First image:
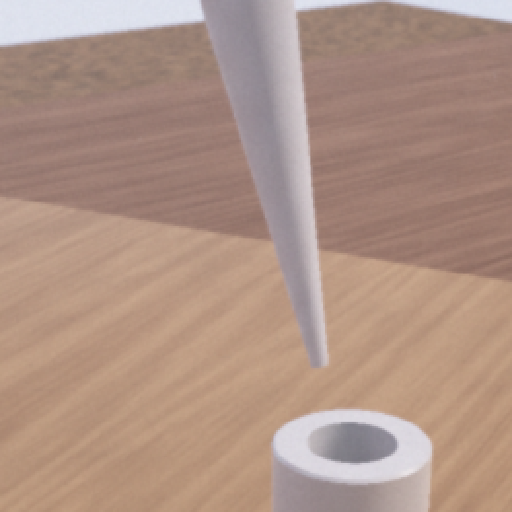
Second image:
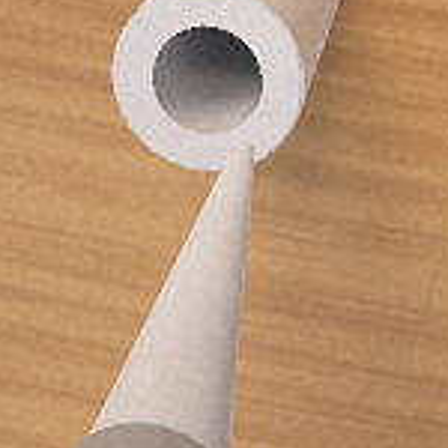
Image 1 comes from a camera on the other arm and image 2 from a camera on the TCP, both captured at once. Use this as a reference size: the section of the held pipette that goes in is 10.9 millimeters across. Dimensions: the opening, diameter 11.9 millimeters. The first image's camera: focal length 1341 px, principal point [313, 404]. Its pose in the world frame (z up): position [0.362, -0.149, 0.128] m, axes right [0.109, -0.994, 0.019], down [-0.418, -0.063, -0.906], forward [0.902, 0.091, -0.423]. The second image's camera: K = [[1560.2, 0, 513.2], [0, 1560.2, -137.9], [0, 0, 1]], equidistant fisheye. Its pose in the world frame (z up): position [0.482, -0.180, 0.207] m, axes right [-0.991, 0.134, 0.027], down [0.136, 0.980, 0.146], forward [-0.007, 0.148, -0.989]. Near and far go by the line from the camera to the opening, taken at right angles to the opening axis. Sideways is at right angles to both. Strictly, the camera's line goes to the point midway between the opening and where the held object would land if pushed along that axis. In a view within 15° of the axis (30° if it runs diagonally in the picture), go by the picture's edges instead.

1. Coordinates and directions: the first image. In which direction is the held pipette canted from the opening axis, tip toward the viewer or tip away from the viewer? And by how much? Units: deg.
toward, 4°

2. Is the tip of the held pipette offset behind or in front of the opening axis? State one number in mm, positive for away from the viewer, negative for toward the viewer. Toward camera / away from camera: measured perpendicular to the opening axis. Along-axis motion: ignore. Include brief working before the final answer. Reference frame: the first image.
The first image: tip at [319, 364], opening at [352, 442]
The second image: tip at [244, 149], opening at [207, 80]
Let g be the gap along the axis, d the offset away from the first image's camera, and s the offset to the right in the first image
s ≈ -4.4 mm
In the first image it looks 9.3 mm out along the axis: 0.89 g + 0.45 d + 0.01 s = 9.3
In the second image it looks 6.5 mm across the axis (right is positive): -0.72 d - 0.69 s = 6.5
Solving: g = 12.9 mm, d = -4.8 mm
So: -4.8
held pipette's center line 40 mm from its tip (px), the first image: [253, 28]
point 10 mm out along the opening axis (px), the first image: [354, 371]
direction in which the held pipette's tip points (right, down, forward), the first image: [0.18, 0.92, 0.34]
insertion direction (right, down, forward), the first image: [-0.02, 0.91, 0.42]
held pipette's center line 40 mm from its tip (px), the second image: [168, 420]
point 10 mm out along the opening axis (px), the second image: [190, 109]
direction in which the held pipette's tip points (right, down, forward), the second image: [0.00, -0.36, 0.93]
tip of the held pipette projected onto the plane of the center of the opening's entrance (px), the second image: [261, 110]
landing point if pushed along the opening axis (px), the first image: [317, 459]

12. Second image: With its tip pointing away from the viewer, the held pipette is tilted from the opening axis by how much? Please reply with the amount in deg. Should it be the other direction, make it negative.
-12

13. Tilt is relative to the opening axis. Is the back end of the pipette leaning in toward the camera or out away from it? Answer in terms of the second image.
away
